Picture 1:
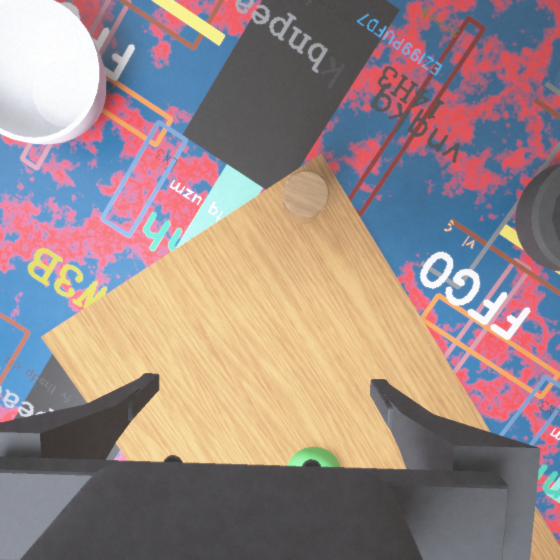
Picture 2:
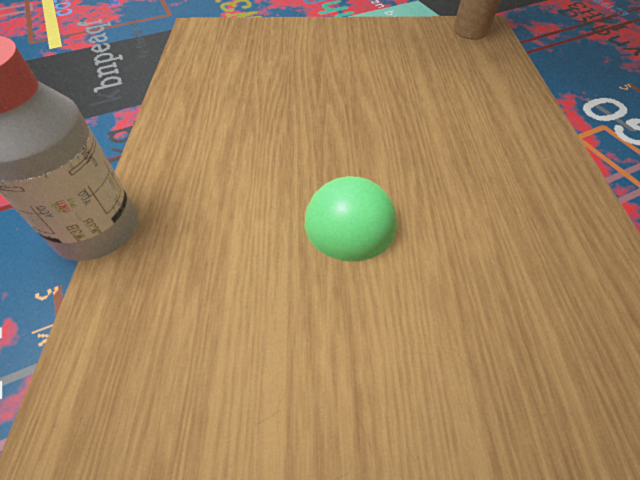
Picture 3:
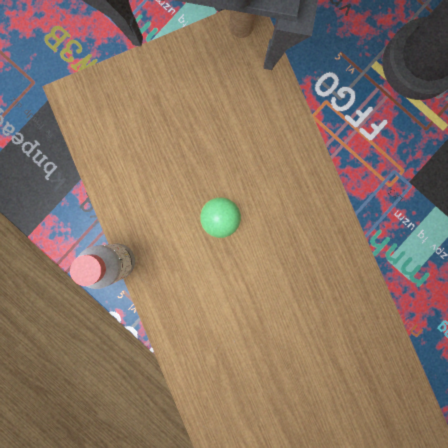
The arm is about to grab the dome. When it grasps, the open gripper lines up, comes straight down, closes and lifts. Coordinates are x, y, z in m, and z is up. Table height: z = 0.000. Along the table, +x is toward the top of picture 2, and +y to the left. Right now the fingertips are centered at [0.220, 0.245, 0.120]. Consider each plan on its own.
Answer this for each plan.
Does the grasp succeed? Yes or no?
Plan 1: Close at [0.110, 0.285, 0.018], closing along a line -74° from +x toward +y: No
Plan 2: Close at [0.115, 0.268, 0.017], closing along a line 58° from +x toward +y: No
